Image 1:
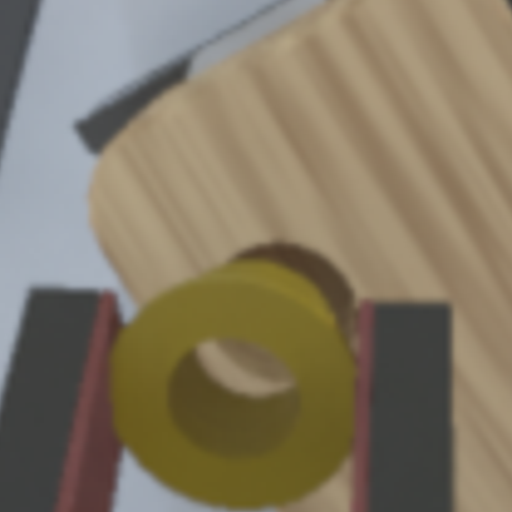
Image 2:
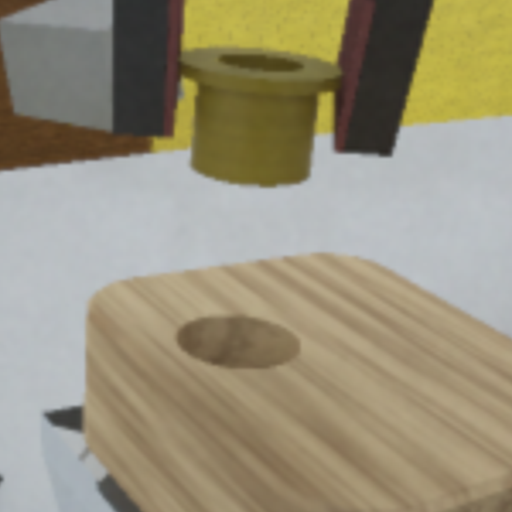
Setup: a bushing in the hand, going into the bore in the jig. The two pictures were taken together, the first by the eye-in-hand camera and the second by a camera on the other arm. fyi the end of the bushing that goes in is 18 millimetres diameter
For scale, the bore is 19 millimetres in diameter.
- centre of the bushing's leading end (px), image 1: (253, 340)
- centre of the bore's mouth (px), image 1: (282, 313)
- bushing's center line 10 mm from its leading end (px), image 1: (241, 376)
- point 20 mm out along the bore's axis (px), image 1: (263, 374)
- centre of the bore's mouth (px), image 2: (238, 340)
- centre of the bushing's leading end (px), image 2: (250, 168)
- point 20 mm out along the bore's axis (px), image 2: (249, 215)
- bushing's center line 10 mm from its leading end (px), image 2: (256, 102)
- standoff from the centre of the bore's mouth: 2.52 cm
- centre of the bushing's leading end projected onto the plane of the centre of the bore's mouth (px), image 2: (236, 324)
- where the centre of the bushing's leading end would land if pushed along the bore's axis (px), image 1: (278, 267)

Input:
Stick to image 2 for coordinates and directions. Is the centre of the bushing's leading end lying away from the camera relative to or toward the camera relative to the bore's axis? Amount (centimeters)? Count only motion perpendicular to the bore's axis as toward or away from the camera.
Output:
0.61 cm away
